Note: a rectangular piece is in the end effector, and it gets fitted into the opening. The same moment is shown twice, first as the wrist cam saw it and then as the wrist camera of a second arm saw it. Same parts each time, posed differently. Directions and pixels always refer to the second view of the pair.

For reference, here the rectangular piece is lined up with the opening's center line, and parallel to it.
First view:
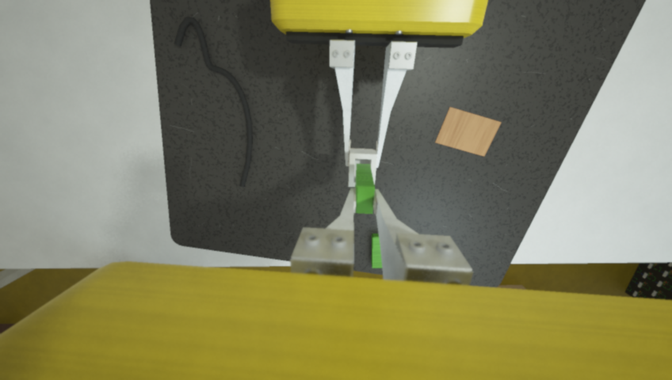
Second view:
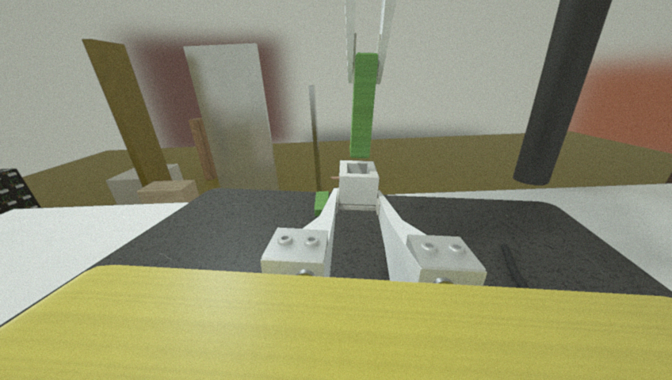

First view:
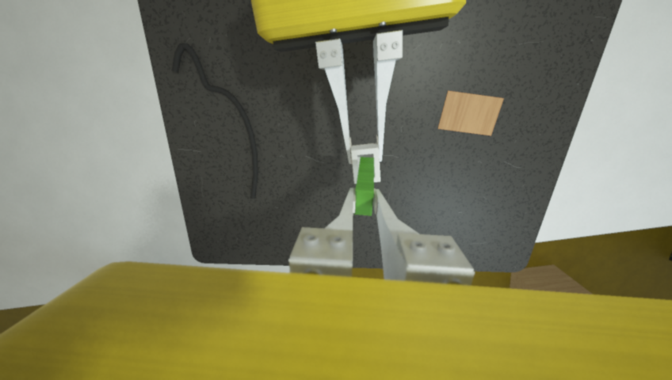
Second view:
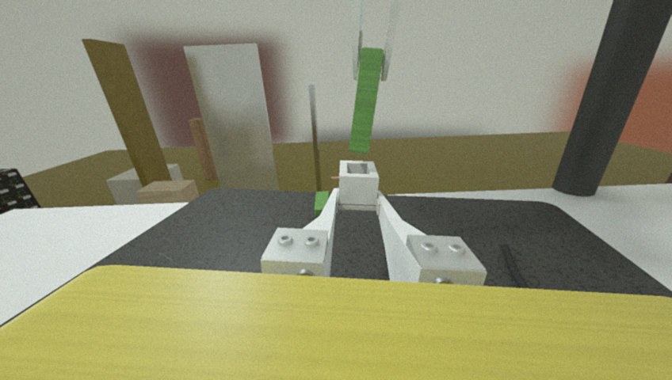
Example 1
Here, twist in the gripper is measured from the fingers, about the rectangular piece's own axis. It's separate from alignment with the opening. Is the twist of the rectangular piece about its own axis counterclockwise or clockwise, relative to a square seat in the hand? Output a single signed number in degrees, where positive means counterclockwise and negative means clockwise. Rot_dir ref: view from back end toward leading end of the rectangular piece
+0.3
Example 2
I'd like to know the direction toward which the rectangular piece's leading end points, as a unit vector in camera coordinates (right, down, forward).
[-0.12, 0.95, 0.28]

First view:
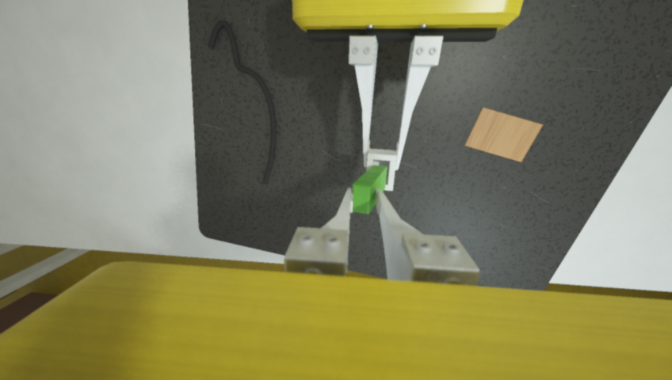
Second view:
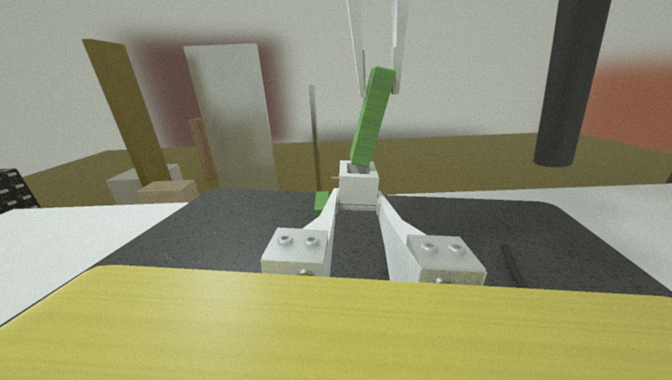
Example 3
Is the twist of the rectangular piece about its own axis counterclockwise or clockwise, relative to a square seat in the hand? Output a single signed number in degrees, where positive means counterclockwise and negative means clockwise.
+1.1
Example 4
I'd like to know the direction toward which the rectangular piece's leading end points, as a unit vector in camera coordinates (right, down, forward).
[-0.21, 0.88, 0.42]

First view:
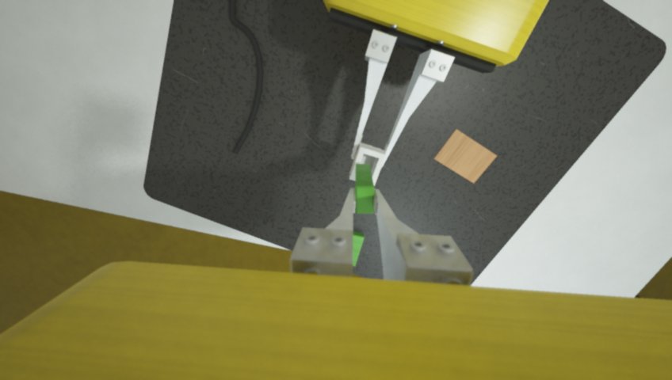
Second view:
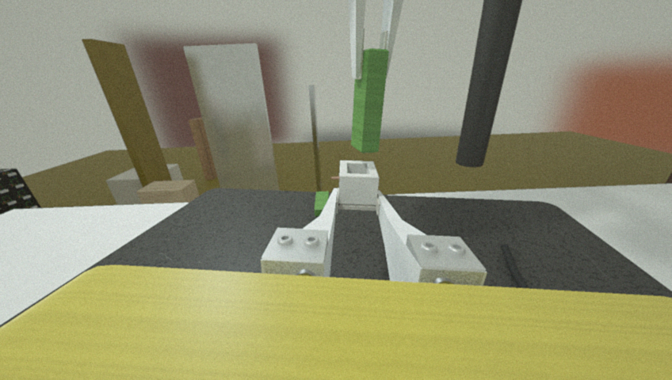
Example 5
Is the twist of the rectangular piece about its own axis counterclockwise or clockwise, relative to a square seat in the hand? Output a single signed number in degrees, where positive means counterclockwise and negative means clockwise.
+3.4
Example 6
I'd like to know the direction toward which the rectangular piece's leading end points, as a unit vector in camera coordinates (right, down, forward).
[-0.03, 0.91, 0.41]

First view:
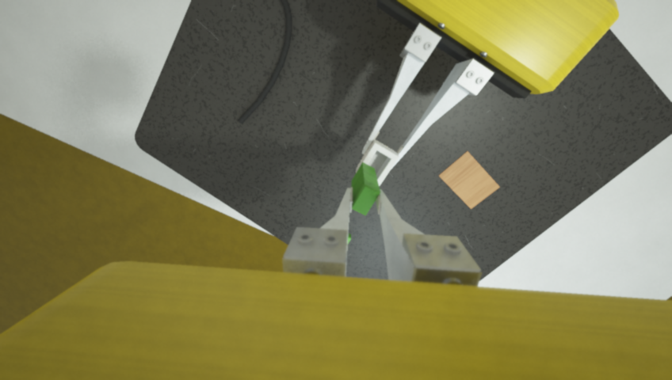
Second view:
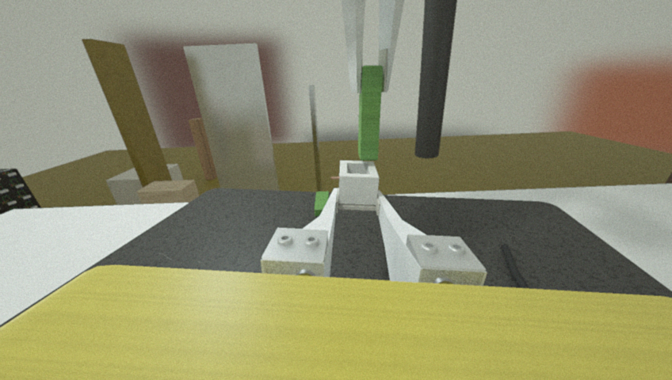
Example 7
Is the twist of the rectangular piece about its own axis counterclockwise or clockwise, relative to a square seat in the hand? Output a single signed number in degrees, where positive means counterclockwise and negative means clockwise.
-26.0
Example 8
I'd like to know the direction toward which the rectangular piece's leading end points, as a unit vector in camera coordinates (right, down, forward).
[0.02, 0.91, 0.41]
